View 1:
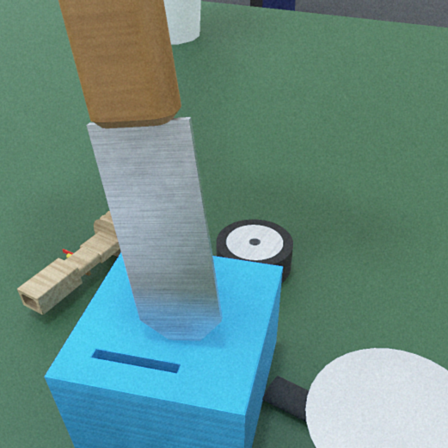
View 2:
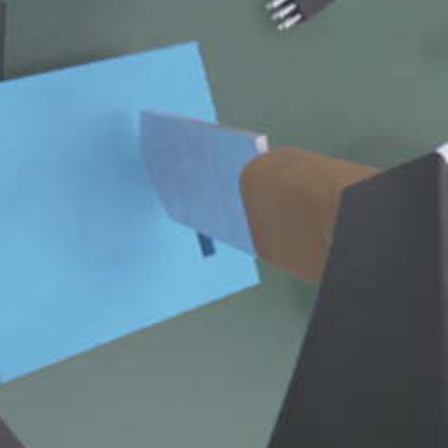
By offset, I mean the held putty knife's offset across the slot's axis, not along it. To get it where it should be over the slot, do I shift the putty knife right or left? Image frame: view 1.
left

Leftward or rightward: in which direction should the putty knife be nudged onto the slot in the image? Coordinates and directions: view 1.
Leftward

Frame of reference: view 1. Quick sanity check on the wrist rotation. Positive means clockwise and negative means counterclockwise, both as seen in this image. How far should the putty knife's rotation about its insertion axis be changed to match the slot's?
3.1°

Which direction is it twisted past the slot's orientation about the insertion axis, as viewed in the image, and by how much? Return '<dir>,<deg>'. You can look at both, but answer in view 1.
counterclockwise,3.1

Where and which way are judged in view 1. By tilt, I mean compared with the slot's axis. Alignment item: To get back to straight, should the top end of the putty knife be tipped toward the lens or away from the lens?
The top end should be tipped 11.5° toward the lens.

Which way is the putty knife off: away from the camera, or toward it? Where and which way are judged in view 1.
away

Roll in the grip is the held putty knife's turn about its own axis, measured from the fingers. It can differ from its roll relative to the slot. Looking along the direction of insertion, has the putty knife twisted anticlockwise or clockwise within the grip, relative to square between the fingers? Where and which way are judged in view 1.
clockwise

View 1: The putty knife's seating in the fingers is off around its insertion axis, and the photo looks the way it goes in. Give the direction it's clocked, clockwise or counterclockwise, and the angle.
clockwise, 17.5°

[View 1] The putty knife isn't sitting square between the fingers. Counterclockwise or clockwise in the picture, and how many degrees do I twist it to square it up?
Counterclockwise, 17.5°

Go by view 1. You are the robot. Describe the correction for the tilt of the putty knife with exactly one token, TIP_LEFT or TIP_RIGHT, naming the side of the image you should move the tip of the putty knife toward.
TIP_LEFT

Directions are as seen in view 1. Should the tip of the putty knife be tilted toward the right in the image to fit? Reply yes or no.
no

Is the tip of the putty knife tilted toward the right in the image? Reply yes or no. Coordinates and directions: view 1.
yes
